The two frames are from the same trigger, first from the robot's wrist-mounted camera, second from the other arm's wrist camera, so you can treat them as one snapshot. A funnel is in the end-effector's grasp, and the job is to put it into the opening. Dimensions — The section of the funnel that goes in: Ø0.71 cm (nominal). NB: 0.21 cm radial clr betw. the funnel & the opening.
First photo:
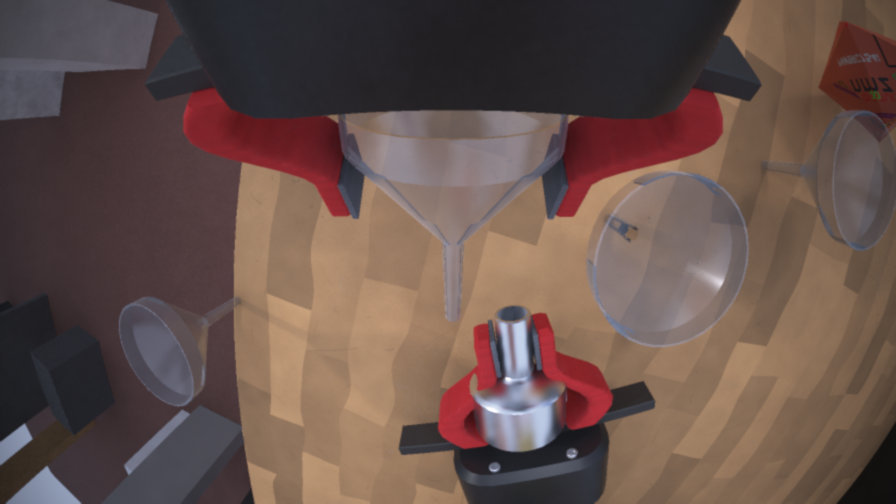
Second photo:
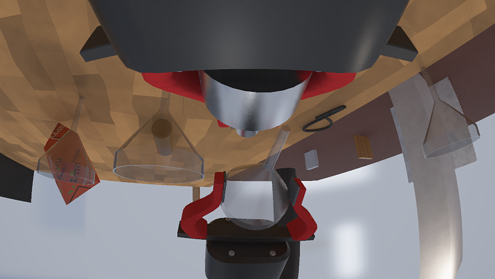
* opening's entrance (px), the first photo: [512, 313]
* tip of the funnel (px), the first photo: [452, 316]
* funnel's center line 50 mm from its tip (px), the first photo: [453, 201]
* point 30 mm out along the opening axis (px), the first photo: [504, 237]
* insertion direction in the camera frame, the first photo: [0.15, 0.93, 0.34]
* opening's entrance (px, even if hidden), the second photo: [247, 126]
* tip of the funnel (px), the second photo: [285, 128]
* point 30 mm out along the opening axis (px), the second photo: [244, 148]
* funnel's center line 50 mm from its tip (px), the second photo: [262, 177]
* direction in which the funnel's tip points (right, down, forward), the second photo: [0.21, -0.69, -0.69]
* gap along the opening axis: 1.6 mm
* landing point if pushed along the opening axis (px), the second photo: [286, 126]
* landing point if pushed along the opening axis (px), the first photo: [453, 320]

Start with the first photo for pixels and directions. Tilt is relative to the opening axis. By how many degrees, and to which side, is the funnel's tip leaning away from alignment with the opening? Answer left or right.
8 degrees, left

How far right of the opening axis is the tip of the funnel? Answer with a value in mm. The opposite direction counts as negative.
-22.2

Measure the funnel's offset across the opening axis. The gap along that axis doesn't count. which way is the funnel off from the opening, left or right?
left

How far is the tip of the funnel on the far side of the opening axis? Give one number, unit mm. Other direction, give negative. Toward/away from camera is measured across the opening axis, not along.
1.2

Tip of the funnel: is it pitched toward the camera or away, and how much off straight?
Away, 19°

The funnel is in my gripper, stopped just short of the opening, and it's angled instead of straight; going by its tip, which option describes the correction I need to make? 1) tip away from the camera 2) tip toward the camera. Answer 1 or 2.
2

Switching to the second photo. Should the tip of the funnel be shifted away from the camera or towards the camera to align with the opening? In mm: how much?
towards, 6.9 mm

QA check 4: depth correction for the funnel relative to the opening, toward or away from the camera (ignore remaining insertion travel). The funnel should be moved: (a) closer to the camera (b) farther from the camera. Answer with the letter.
a
